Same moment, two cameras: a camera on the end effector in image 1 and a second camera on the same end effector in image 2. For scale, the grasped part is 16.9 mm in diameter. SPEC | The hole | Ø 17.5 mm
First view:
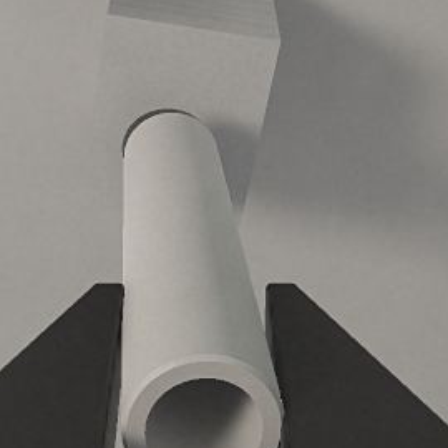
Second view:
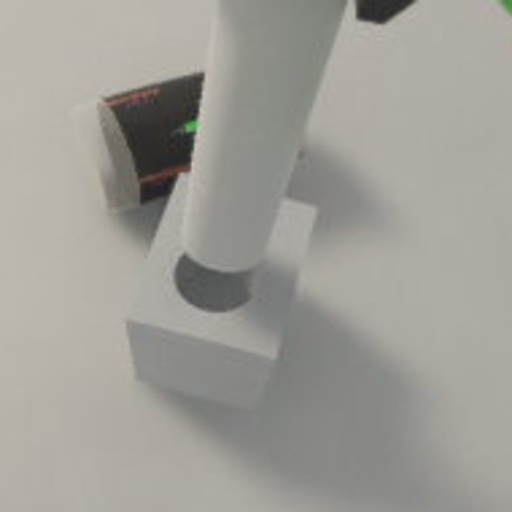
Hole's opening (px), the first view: (168, 149)
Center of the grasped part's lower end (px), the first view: (171, 157)
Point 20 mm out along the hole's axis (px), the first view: (165, 206)
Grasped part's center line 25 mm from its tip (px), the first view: (177, 211)
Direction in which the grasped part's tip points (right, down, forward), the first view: [-0.07, -0.28, 0.96]
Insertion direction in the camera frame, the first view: [0.00, -0.44, 0.90]
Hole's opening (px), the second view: (215, 276)
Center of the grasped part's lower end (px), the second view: (224, 240)
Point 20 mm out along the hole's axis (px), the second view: (221, 225)
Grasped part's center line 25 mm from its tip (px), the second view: (245, 148)
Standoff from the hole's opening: 0.009 m
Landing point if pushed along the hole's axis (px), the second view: (221, 262)
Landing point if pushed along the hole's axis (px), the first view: (172, 133)

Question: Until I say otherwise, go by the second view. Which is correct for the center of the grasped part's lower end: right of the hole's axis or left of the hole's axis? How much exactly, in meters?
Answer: 0.001 m right

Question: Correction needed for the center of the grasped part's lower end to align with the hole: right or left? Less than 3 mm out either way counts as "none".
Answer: none

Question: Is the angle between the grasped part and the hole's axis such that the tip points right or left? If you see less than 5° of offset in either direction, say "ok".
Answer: ok

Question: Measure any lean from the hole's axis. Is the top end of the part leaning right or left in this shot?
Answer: Right.

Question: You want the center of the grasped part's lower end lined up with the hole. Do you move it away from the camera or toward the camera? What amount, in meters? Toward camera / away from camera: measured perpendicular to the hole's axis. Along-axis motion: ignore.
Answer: 0.004 m toward

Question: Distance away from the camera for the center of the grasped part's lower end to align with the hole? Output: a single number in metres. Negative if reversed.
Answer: -0.004

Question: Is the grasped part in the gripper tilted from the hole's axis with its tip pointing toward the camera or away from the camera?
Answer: Toward
